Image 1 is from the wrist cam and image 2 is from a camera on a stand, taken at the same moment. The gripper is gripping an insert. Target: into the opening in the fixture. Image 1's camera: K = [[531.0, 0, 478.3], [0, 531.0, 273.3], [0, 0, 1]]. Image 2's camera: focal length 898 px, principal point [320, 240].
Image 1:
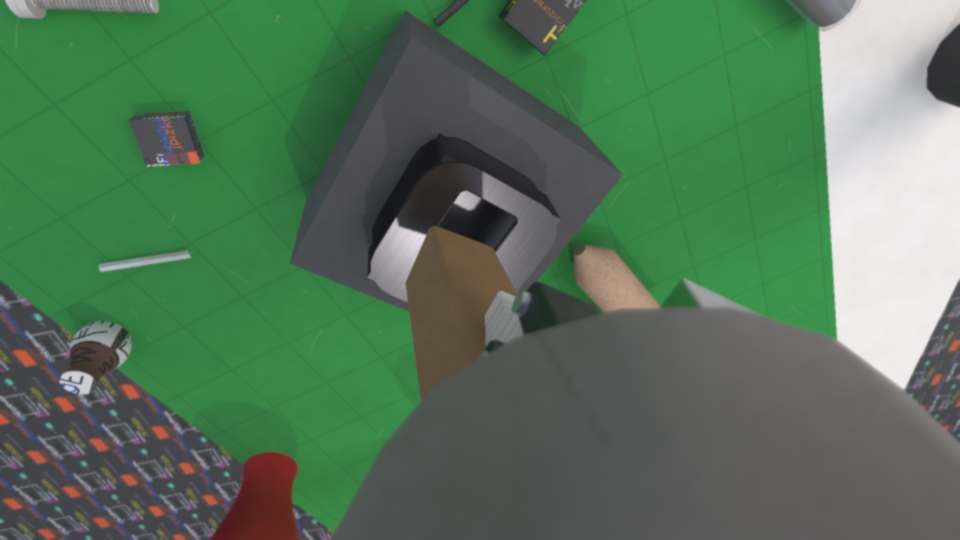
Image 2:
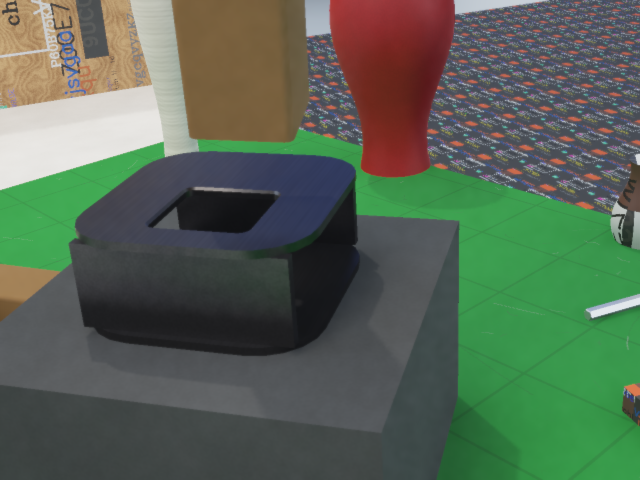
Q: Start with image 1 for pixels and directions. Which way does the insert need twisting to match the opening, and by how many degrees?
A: Clockwise, 6.9°

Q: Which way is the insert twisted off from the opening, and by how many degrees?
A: Counterclockwise, 6.9°

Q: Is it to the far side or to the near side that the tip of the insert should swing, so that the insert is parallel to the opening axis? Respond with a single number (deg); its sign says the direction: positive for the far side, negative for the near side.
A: -8.8

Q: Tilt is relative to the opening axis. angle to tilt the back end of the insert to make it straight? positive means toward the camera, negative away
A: -8.8°

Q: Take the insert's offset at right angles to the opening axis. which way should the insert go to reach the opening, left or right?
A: right

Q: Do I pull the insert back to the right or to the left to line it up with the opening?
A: right

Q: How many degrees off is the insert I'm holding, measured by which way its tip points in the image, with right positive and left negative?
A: -3.4°
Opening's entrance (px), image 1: [473, 230]
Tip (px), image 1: [449, 267]
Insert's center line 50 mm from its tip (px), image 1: [473, 341]
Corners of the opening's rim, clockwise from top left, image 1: [463, 189], [519, 219], [482, 268], [428, 242]
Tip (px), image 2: [251, 117]
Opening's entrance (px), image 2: [214, 208]
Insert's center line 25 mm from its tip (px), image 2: [242, 17]
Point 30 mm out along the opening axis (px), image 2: [201, 89]
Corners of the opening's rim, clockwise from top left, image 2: [144, 226], [188, 187], [281, 192], [245, 232]
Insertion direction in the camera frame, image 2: [0.06, 0.91, 0.41]
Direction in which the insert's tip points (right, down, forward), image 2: [0.04, 0.83, 0.55]
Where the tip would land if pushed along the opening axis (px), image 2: [258, 198]
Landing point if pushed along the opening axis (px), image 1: [444, 237]
